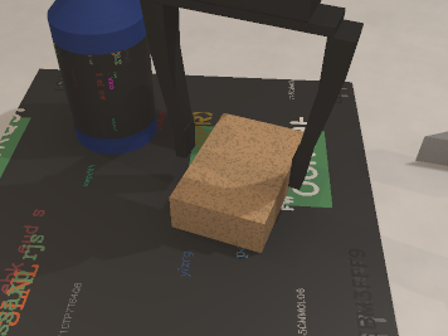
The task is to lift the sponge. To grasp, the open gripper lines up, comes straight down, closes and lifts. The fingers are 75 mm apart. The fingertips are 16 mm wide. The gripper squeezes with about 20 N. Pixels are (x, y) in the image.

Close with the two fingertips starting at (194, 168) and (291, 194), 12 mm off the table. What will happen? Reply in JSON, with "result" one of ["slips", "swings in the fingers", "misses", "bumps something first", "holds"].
{"result": "holds"}
